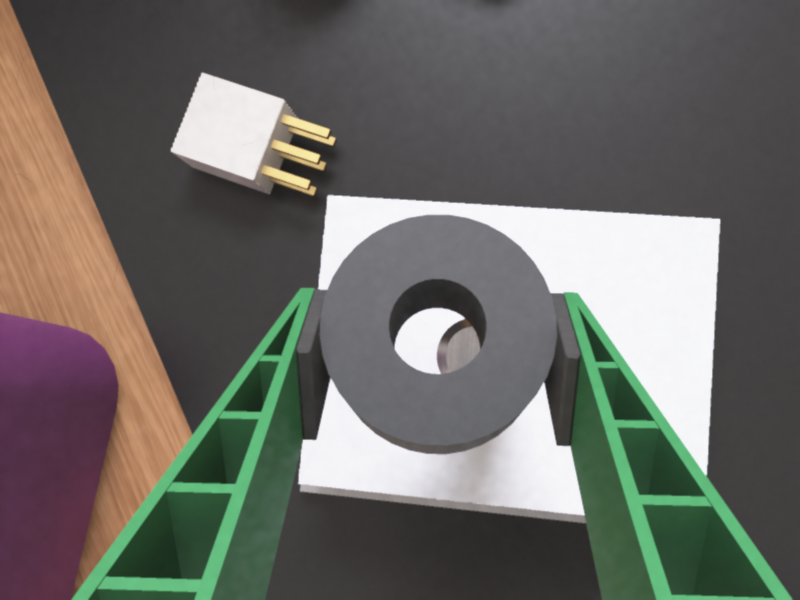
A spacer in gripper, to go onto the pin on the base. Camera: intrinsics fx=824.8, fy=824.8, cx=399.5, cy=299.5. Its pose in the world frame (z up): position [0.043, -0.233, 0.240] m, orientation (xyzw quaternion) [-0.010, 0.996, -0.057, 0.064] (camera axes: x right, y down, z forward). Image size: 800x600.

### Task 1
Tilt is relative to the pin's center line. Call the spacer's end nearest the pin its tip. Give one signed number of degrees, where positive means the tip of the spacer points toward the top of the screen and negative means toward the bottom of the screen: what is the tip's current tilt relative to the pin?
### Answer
-8

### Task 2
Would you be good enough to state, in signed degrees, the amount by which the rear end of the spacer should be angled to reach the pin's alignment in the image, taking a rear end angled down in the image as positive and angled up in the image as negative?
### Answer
+8°

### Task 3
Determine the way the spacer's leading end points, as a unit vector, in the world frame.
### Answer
[0.08, 0.14, -0.99]

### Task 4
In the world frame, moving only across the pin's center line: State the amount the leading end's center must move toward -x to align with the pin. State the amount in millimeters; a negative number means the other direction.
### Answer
6.8

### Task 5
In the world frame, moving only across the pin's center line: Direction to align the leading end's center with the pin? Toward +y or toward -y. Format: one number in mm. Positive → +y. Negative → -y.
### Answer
0.6

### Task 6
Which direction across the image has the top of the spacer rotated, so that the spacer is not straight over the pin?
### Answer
Right

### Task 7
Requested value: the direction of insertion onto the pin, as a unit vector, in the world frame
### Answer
[0.00, 0.00, -1.00]

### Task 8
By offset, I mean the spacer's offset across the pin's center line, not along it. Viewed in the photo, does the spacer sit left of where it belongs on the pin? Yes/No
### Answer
Yes

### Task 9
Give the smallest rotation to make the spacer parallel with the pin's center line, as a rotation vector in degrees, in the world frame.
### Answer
[-8, 5, 0]

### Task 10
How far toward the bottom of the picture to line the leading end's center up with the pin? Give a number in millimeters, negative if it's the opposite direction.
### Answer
0.8

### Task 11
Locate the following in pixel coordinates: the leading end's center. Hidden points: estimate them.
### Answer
(437, 349)

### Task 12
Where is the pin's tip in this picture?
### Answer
(474, 355)

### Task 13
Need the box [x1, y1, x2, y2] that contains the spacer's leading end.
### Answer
[334, 251, 541, 454]

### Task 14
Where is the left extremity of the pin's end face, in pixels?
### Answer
(445, 355)

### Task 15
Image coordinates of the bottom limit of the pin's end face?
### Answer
(475, 384)

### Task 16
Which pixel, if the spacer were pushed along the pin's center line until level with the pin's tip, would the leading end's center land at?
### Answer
(440, 351)

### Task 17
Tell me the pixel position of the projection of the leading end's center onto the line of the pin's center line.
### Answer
(473, 353)
